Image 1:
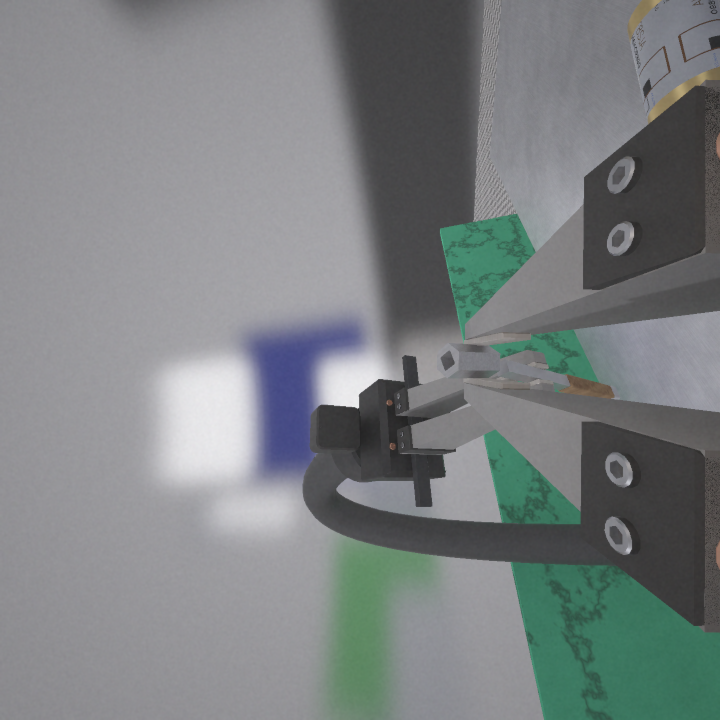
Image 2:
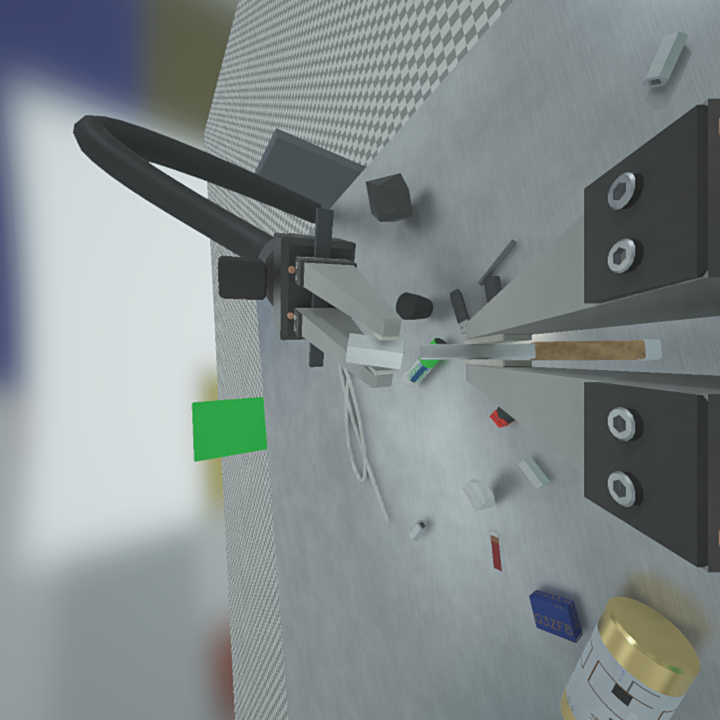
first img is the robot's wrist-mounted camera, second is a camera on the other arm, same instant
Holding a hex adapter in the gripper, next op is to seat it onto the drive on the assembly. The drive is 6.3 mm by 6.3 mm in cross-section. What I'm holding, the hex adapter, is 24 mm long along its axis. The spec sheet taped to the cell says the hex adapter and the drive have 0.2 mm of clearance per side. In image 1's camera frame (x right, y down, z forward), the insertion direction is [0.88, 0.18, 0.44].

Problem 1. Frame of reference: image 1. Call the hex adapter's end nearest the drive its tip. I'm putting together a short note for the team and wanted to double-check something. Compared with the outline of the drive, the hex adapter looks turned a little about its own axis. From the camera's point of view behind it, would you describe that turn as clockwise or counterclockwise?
Counterclockwise
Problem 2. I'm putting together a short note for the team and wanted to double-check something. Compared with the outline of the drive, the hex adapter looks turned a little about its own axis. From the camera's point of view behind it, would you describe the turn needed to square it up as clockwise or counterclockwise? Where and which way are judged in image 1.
Clockwise
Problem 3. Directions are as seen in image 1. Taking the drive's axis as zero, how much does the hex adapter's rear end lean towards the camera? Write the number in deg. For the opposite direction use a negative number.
2
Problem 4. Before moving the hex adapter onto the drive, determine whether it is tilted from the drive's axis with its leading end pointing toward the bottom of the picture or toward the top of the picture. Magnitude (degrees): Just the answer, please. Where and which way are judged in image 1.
9 deg up
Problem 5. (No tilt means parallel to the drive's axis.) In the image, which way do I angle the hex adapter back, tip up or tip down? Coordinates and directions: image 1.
Tip down
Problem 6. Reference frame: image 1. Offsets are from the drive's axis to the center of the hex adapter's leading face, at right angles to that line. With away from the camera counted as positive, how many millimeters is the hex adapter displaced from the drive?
1.0 mm
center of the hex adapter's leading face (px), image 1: (488, 361)
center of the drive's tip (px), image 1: (501, 367)
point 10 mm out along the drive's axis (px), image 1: (486, 364)
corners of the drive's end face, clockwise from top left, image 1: (494, 364), (505, 358), (509, 371), (498, 376)
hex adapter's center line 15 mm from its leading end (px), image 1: (464, 361)
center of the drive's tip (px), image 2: (420, 352)
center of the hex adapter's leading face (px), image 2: (402, 355)
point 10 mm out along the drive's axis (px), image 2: (398, 352)
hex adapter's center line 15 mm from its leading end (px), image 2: (369, 351)
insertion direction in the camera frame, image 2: [0.99, -0.01, -0.11]
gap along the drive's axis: 0.0082 m
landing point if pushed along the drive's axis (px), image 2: (420, 355)
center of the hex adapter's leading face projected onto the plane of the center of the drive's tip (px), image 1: (500, 365)
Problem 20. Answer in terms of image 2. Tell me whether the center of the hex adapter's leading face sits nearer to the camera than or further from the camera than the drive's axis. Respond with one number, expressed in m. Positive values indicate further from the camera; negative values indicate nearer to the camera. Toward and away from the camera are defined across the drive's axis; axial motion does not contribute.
-0.0003
